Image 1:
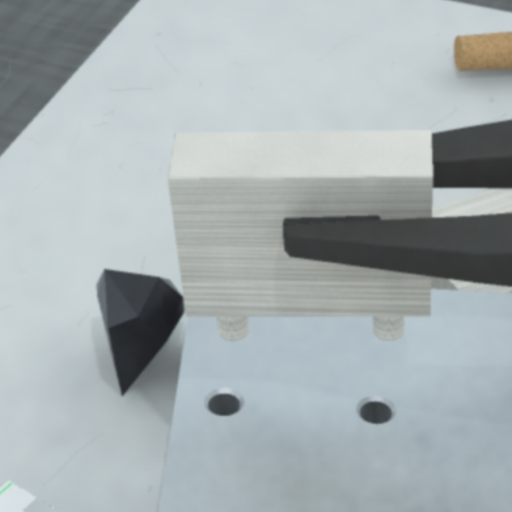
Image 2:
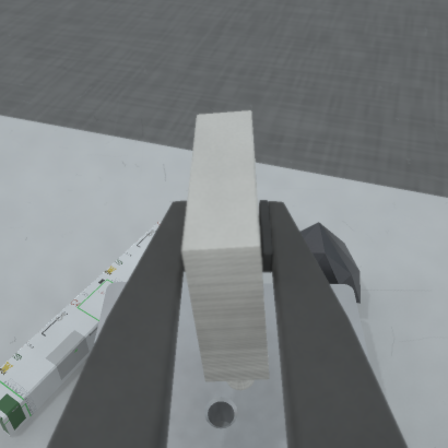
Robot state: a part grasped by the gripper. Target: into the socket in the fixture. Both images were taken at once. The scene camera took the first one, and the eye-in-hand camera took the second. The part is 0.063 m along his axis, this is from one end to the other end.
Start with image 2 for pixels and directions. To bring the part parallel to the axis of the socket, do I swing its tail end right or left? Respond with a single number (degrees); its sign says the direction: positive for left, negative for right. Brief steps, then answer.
Leading end at (239, 324)
50 mm back along its center line: (226, 205)
If it were straight, that would be at (243, 213)
The difference has a component of 16.8 px left
At about 3.6 px/mm, that's 16.8 / 3.6 = 4.7 mm
Its tail end leans asin(4.7 / 50) = 5° that way, so its leading end points right
Answer: -5
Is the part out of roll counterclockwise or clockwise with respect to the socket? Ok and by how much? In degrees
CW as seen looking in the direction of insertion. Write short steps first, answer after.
Across its leading end, its midline runs from (227, 324) to (252, 323)
Matched to the socket, that would run from (227, 324) to (252, 323)
So it's rolled about 0°
Answer: 0 deg
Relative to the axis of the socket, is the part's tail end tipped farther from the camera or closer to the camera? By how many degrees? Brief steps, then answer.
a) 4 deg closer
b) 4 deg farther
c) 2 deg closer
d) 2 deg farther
Leading end at (239, 324)
50 mm back along its center line: (226, 205)
If it were straight, that would be at (243, 213)
The difference has a component of 8.8 px farther from the camera
At about 2.41 px/mm, that's 8.8 / 2.41 = 3.7 mm
Its tail end leans asin(3.7 / 50) = 4° that way, so its leading end points closer to the camera
Answer: b
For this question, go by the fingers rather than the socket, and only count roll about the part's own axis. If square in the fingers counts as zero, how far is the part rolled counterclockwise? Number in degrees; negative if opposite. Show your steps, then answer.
Across its leading end, its midline runs from (227, 324) to (252, 323)
Square in the fingers, that would run from (227, 324) to (252, 323)
So it's rolled about 0°
Answer: 0
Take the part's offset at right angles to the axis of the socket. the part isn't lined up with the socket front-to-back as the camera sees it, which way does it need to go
back, away from the camera
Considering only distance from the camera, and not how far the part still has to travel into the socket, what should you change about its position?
Move it farther from the camera
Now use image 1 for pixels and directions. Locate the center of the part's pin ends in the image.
(311, 330)
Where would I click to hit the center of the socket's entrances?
(300, 405)
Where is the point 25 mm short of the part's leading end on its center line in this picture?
(307, 264)
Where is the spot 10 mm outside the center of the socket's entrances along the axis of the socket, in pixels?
(301, 379)
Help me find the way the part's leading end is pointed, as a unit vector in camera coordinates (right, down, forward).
[0.04, 0.75, 0.66]
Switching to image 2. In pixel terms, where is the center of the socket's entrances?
(221, 356)
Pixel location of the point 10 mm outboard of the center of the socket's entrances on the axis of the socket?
(221, 340)
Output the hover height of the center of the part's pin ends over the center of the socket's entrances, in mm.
22.2
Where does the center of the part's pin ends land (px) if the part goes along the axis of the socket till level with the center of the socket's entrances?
(238, 361)
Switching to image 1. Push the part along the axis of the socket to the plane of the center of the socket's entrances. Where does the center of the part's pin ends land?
(308, 390)
